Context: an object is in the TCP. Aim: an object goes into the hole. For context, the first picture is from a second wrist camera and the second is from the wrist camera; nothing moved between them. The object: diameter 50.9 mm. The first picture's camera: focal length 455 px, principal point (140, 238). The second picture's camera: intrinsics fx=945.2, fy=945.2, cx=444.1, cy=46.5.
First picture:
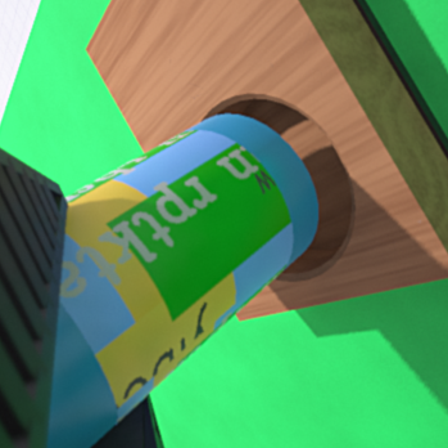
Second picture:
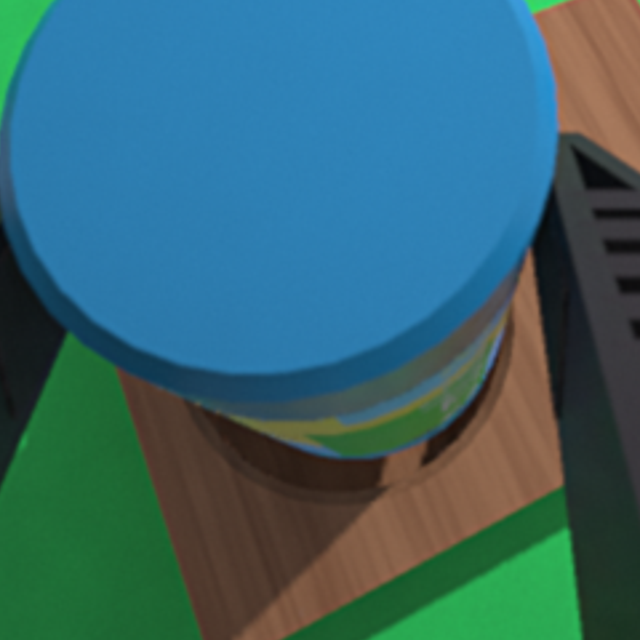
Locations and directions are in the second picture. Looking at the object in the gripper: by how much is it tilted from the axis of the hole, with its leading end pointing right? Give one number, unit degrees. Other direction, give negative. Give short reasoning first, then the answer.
Leading end at (361, 306)
50 mm back along its center line: (331, 234)
If it were straight, that would be at (368, 233)
The difference has a component of 37.0 px left
At about 7.53 px/mm, that's 37.0 / 7.53 = 4.9 mm
Its back end leans asin(4.9 / 50) = 6° that way, so its leading end points right
Final answer: 6

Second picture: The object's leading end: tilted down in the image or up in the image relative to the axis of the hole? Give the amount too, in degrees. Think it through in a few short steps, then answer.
Leading end at (361, 306)
50 mm back along its center line: (331, 234)
If it were straight, that would be at (368, 233)
The difference has a component of 1.3 px down in the image
At about 7.38 px/mm, that's 1.3 / 7.38 = 0.2 mm
Its back end leans asin(0.2 / 50) = 0° that way
Final answer: 0°

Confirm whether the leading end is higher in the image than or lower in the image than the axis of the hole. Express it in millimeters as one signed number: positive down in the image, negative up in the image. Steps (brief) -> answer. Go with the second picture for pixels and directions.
Leading end at (361, 306), hole at (346, 316)
Gap along the axis ≈ 4.4 mm
Pushed straight in, it lands at (360, 311)
Its miss has a component of 5.4 px up in the image
Scale that way ≈ 5.54 px/mm
Offset = 5.4 / 5.54 = 1.0 mm
Final answer: -1.0
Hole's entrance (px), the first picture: (259, 193)
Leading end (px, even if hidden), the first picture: (246, 190)
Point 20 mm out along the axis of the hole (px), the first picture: (217, 217)
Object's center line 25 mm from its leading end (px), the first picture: (193, 228)
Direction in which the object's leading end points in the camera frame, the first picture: [0.72, -0.49, 0.48]
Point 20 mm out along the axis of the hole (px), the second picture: (346, 293)
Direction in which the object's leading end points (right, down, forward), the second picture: [0.00, 0.44, 0.90]
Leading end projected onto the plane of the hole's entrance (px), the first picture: (255, 185)
